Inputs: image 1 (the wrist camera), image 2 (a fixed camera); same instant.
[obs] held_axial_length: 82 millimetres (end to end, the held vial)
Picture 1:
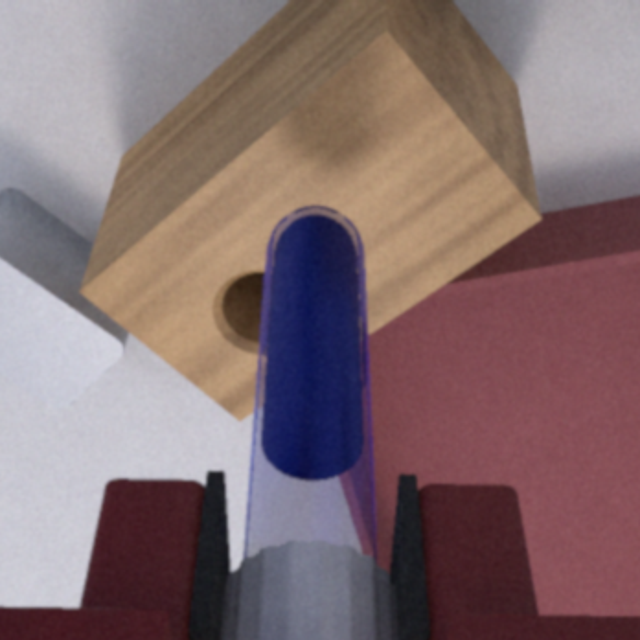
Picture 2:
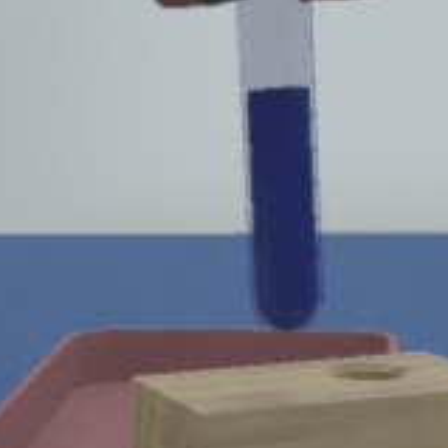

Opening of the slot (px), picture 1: [265, 314]
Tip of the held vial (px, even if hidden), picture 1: [315, 231]
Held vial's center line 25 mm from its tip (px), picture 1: [314, 335]
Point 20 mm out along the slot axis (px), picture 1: [255, 394]
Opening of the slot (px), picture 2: [367, 371]
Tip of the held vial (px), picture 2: [288, 333]
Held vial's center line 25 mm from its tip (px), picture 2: [282, 200]
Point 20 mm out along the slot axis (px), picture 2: [368, 270]
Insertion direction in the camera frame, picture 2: [0.03, 0.98, 0.21]
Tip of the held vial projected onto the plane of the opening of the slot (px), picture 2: [288, 391]
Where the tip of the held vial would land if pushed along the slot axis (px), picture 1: [318, 189]
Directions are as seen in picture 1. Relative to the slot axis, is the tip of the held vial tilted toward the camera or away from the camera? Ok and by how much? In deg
Away, 2.7°
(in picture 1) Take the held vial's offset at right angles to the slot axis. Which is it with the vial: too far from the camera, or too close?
Too close to the camera, 23.6 mm.
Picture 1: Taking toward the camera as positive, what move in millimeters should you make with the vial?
-23.6 mm
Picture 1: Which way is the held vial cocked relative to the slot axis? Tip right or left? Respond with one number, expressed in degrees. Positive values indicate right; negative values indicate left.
-1.5
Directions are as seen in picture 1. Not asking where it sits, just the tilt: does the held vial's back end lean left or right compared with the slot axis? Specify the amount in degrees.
Right, 1.5°
